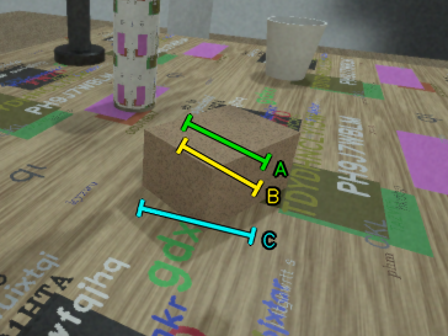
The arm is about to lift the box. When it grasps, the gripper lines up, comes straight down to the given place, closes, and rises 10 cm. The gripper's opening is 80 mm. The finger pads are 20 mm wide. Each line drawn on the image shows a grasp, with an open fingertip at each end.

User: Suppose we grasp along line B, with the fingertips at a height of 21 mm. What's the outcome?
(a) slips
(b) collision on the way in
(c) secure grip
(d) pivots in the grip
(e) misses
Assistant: c
